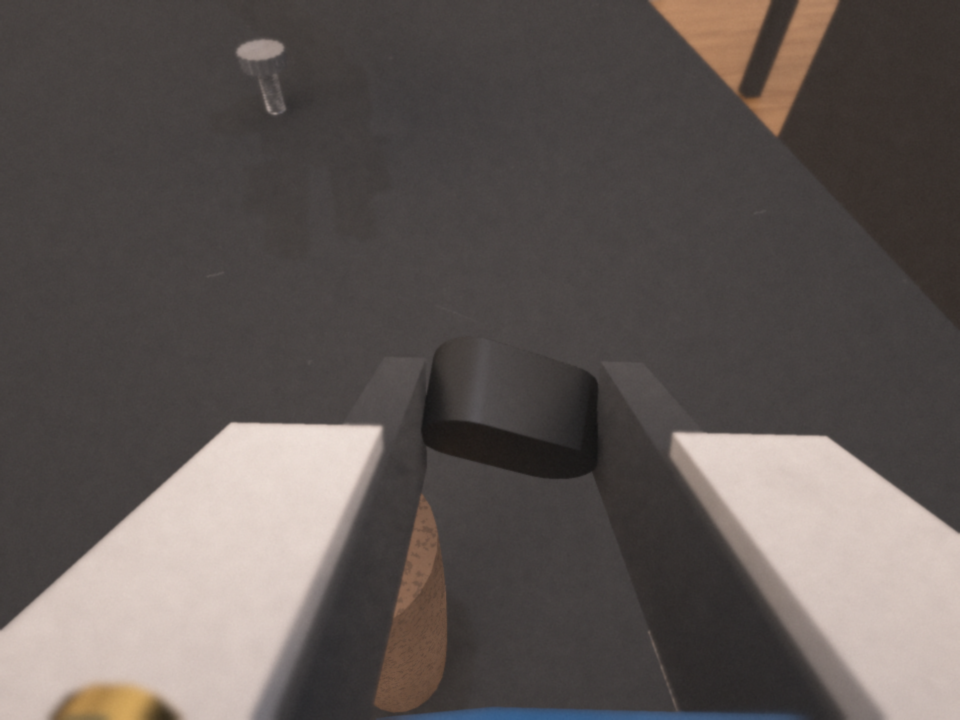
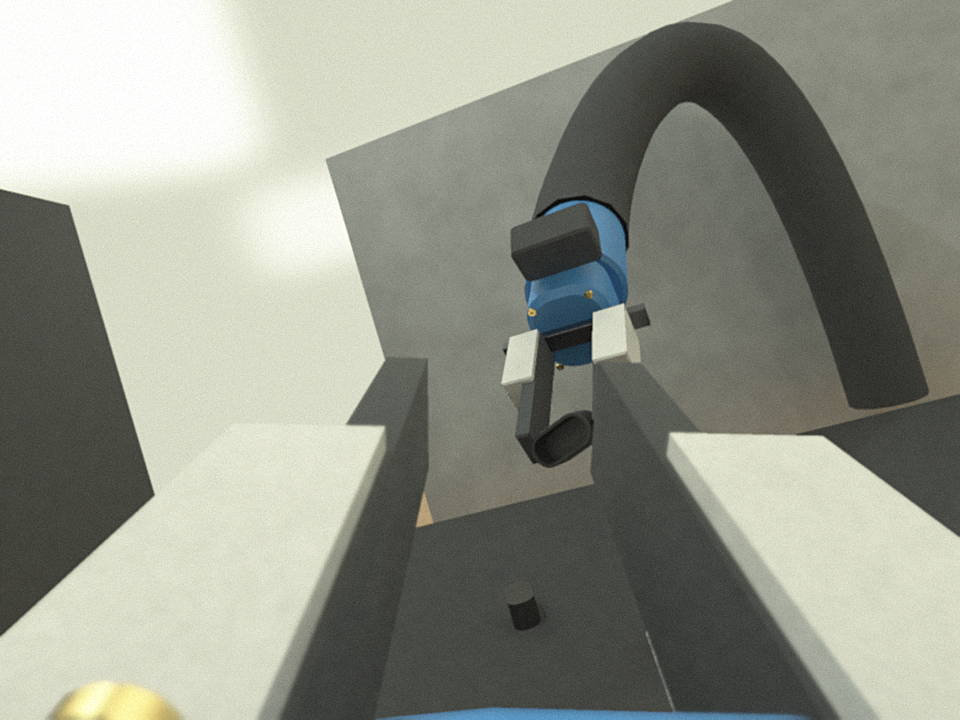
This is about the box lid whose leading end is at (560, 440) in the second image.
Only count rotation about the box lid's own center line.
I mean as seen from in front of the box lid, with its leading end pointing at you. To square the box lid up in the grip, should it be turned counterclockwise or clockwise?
Clockwise
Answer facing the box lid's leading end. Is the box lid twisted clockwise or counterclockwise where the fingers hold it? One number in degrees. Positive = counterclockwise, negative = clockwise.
22
